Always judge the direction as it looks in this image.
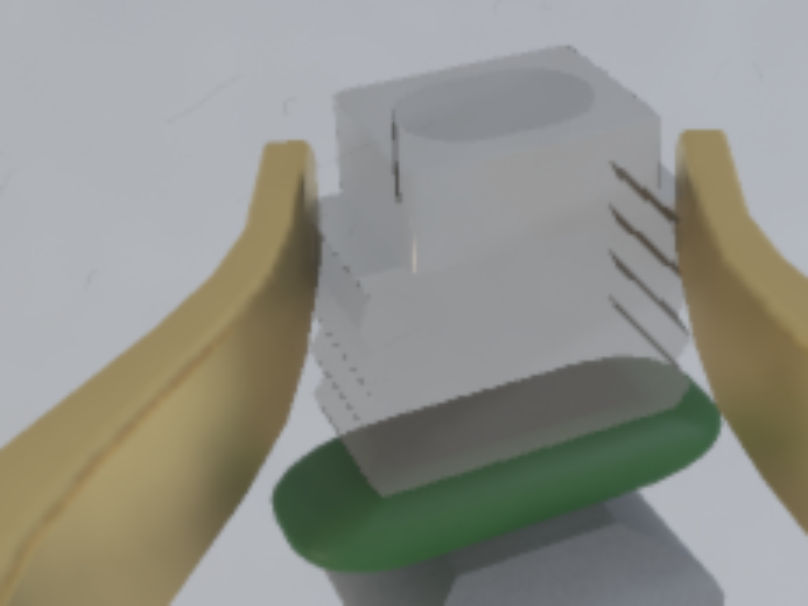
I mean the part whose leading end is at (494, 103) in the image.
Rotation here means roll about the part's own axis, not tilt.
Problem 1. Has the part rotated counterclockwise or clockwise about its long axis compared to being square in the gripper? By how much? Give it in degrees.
counterclockwise, 24°
